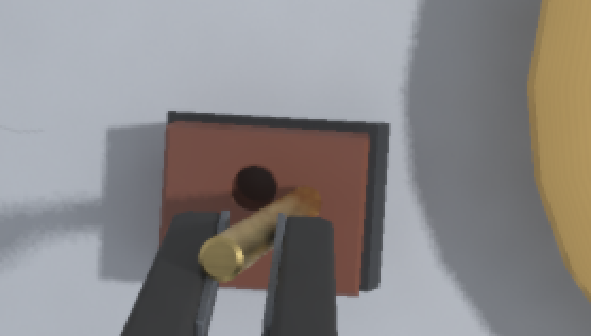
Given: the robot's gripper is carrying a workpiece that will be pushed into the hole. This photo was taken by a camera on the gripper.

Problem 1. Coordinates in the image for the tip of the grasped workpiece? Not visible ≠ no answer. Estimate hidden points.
(305, 202)

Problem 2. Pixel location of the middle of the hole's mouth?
(253, 188)

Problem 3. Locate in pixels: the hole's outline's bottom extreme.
(253, 211)

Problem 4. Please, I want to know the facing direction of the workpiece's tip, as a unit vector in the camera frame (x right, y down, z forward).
[0.17, -0.05, 0.98]

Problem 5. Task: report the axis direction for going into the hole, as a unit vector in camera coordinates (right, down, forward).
[0.04, -0.05, 1.00]

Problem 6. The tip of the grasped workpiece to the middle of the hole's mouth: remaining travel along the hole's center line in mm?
Hard to tell when looking along the axis: probably 0 to 12 mm. A look from the side would settle it.

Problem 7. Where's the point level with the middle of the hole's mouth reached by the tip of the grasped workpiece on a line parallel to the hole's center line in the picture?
(306, 201)

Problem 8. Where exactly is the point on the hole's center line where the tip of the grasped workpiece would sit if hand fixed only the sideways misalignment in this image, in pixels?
(252, 189)

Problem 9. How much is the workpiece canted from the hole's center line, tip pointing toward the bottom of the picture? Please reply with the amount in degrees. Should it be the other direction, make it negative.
0

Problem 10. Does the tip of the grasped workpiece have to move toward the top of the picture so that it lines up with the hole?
Yes
